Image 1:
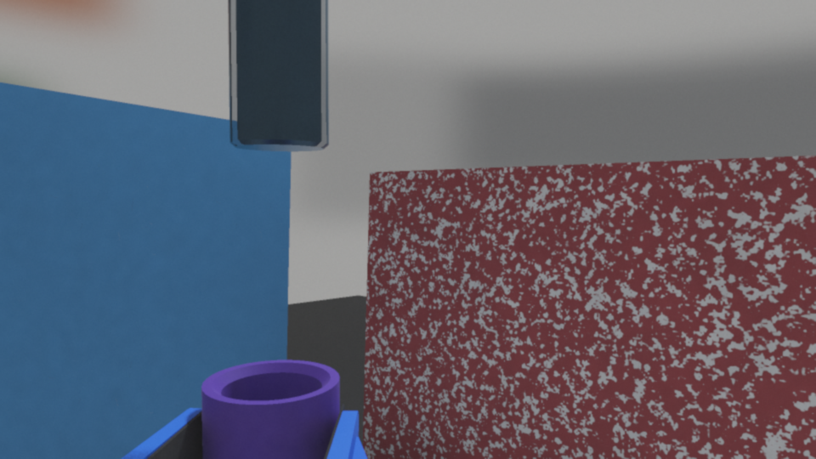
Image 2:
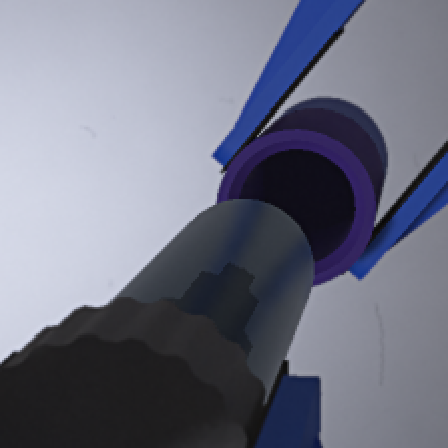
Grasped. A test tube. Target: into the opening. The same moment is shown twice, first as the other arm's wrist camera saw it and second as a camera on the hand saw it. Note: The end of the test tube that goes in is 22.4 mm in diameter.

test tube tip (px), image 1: (280, 148)
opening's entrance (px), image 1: (272, 379)
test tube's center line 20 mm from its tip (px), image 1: (279, 60)
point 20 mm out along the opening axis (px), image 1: (271, 295)
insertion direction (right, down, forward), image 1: [-0.01, 1.00, 0.06]
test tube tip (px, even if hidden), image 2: (243, 269)
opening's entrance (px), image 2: (295, 209)
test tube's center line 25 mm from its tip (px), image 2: (217, 309)
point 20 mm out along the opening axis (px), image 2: (284, 228)
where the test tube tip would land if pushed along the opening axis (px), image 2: (283, 209)
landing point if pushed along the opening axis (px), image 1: (282, 377)
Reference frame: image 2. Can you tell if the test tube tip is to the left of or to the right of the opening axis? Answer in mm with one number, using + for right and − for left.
-3
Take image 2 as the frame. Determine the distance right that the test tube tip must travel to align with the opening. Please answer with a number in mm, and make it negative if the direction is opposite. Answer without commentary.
3
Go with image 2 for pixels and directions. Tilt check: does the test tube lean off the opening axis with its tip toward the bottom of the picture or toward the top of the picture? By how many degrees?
0.0°
